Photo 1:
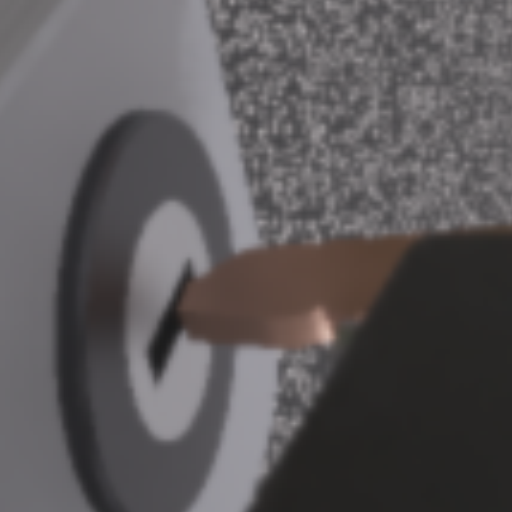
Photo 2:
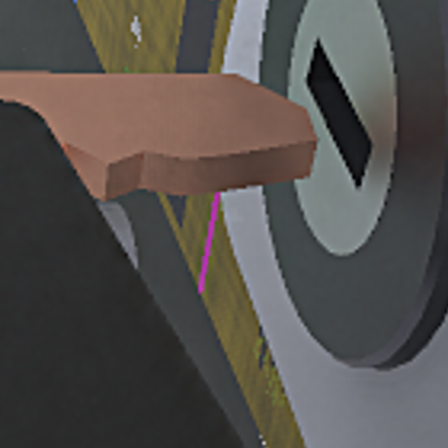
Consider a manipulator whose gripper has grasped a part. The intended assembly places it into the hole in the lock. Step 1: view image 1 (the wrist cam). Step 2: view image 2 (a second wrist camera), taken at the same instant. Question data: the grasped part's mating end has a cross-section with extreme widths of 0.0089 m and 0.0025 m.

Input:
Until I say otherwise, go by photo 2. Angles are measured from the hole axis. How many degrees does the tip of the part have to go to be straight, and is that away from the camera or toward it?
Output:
5°, away from the camera
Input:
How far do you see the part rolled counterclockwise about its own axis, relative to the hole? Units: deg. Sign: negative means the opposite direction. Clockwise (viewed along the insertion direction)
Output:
0
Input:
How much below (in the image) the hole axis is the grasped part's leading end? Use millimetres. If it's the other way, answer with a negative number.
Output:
1.6
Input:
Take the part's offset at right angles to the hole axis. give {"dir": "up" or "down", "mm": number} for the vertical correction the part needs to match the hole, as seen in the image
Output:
{"dir": "up", "mm": 1.6}
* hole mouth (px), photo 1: [172, 320]
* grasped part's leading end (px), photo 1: [188, 312]
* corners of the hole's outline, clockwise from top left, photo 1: [188, 255], [198, 291], [155, 390], [144, 352]
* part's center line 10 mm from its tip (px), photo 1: [351, 297]
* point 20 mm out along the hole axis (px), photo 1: [492, 317]
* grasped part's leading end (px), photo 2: [308, 142]
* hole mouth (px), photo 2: [338, 111]
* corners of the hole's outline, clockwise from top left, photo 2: [318, 36], [374, 145], [359, 192], [306, 81]
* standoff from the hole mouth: 1.5 mm
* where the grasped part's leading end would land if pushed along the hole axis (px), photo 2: [337, 143]
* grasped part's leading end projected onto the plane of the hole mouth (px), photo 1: [163, 312]
